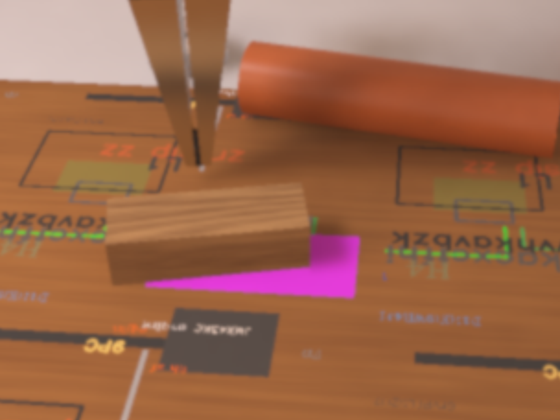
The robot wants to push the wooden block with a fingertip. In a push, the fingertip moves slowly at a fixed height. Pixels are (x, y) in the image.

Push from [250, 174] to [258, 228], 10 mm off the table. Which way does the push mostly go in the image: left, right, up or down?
down

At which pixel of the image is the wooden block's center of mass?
[208, 233]

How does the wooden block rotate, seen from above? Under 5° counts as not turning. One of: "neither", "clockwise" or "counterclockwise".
clockwise
